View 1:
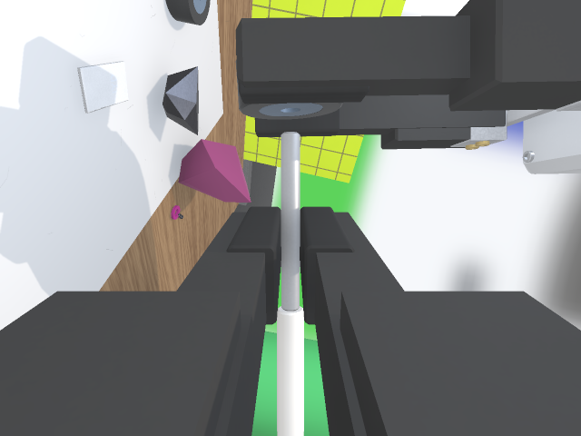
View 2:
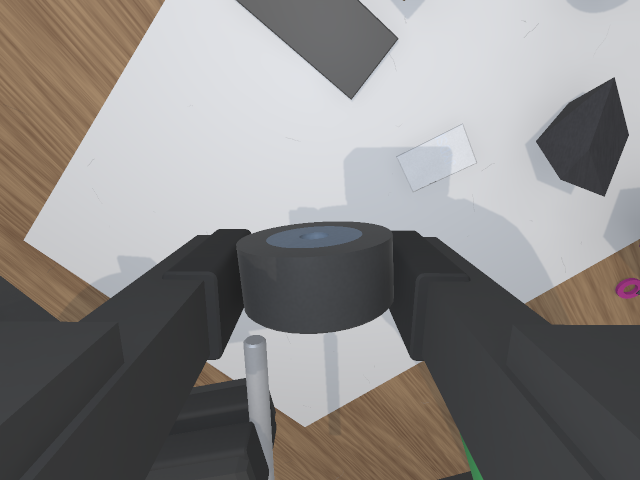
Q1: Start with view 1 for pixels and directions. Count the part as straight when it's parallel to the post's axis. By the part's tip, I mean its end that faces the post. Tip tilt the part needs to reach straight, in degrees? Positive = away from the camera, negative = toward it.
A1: -3°
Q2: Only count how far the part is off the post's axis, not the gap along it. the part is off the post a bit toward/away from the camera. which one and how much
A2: away, 18 mm
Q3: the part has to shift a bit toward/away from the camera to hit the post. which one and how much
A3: toward, 18 mm
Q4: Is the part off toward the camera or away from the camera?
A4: away from the camera
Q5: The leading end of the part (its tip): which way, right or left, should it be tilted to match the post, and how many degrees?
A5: Left, 3°
